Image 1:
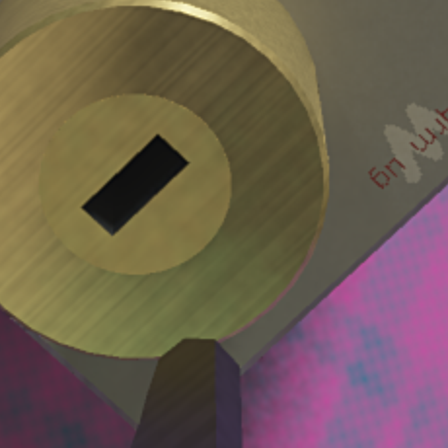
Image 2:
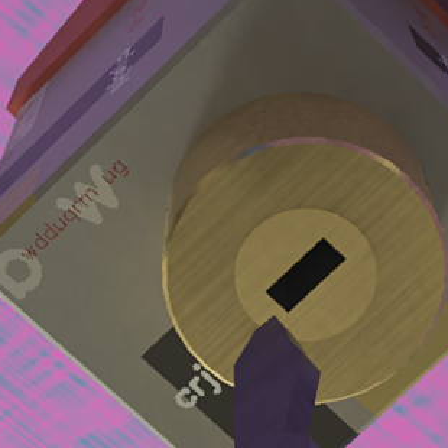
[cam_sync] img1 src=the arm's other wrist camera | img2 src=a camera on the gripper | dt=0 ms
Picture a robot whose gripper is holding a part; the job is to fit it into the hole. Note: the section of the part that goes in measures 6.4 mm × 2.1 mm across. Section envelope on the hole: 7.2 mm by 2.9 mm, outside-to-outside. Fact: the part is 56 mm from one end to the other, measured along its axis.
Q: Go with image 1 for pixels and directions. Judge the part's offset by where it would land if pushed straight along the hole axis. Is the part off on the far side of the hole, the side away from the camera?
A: Yes
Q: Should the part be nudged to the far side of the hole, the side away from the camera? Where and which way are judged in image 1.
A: No
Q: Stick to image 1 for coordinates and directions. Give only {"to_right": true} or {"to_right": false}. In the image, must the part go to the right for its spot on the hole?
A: {"to_right": false}
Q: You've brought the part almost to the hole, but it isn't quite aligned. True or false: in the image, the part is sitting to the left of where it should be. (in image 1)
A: False
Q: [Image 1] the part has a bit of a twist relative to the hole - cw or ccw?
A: cw
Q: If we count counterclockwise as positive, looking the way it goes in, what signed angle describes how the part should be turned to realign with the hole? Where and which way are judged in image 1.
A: 5°
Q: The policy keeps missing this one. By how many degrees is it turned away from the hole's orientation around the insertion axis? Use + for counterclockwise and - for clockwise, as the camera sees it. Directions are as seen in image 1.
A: -5°
